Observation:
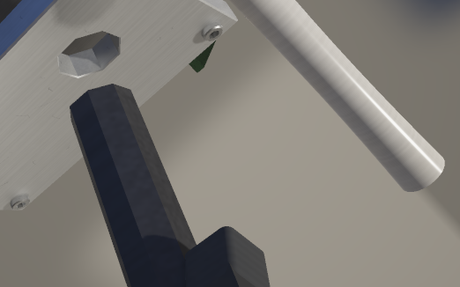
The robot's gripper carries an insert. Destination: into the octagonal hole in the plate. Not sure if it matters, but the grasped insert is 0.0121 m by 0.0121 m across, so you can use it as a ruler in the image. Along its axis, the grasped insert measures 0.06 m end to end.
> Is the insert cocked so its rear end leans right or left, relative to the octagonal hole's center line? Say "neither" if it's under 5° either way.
neither
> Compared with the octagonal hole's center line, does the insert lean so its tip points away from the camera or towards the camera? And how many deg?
away, 2.1°
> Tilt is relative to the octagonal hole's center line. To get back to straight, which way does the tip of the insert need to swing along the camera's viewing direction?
Toward the camera
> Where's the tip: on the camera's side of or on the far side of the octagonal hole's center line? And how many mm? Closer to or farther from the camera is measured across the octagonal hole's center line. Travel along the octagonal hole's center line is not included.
camera's side, 4.6 mm
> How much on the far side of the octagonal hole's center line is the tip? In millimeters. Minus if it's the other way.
-4.6
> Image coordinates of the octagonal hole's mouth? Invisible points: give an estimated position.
(89, 55)
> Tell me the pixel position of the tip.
(100, 103)
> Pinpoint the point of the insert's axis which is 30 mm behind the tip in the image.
(155, 248)
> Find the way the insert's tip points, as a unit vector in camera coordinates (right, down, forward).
[-0.37, -0.76, 0.54]
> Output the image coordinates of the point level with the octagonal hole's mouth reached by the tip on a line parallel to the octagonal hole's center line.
(74, 48)
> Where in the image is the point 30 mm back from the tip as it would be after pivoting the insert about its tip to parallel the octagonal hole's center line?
(166, 244)
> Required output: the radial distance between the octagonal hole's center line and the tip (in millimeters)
5.1 mm
